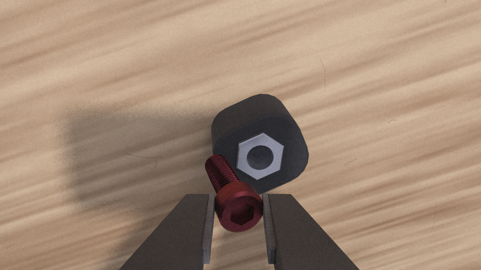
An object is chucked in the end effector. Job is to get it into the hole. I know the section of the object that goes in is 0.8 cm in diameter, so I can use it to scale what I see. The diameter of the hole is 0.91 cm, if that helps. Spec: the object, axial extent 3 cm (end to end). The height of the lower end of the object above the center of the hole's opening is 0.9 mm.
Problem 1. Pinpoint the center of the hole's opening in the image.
[260, 157]
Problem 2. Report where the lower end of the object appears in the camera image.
[216, 164]
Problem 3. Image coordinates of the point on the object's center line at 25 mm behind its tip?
[237, 204]
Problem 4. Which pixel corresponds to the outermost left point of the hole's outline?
[246, 160]
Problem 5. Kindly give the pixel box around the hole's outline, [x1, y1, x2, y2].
[246, 145, 273, 169]
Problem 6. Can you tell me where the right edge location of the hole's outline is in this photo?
[273, 154]
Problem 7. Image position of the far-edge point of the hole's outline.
[262, 169]
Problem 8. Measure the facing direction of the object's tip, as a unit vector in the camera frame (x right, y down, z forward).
[-0.28, -0.36, 0.89]
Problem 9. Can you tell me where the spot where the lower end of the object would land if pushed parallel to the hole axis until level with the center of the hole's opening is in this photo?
[216, 163]
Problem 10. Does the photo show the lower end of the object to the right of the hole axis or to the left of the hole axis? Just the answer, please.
Left
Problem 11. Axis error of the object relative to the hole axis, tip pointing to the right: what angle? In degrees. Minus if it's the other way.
-11
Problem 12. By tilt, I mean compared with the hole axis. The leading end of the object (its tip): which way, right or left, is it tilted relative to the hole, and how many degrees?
Left, 11°
